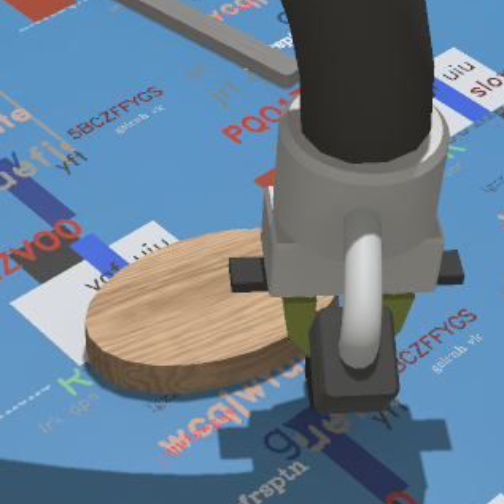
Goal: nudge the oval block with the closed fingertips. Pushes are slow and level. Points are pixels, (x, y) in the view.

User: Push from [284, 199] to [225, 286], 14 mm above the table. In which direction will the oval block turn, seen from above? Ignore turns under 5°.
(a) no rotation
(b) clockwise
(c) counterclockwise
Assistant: a
